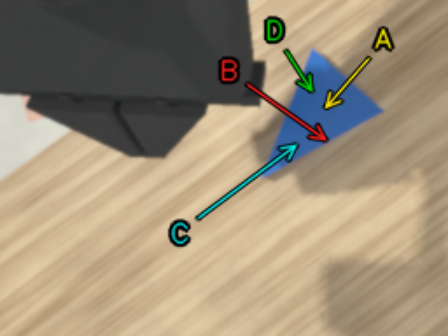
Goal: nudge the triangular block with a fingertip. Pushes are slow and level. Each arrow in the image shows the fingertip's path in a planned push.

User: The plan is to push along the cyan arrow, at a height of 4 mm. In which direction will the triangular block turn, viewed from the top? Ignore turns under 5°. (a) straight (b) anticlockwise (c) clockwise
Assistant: b
